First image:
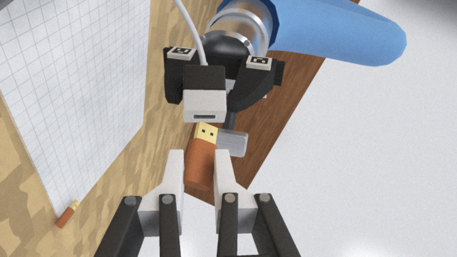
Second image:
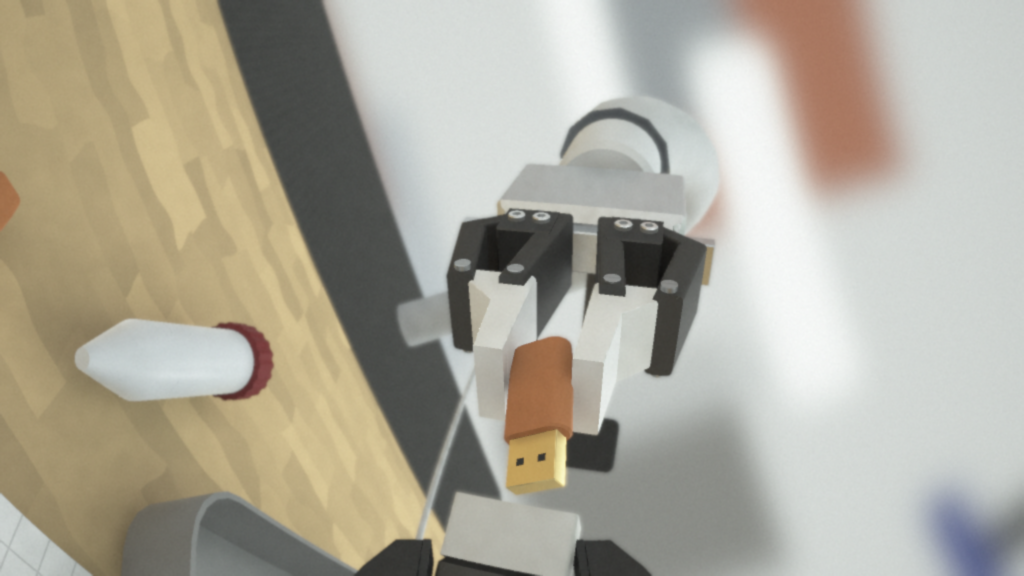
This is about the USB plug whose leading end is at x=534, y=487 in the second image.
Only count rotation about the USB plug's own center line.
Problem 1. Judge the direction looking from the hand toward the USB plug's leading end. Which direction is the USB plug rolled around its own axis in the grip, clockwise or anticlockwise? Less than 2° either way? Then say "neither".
clockwise
